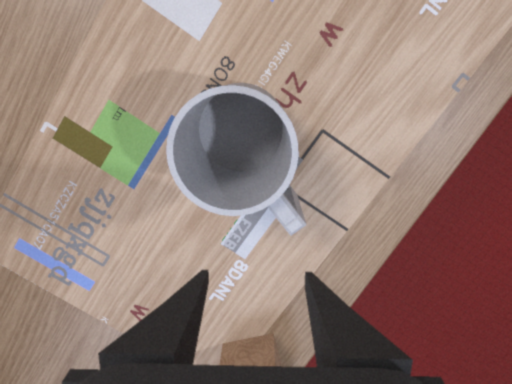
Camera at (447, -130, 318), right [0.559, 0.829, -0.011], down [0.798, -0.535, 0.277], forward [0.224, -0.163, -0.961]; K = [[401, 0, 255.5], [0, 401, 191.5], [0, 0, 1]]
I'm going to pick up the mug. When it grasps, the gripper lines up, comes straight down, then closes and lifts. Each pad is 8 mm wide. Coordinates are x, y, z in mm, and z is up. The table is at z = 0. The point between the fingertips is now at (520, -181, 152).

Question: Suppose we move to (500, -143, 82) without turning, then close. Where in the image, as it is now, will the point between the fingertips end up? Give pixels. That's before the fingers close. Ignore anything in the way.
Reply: (292, 164)

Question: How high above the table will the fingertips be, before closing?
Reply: 82 mm

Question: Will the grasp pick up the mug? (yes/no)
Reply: yes
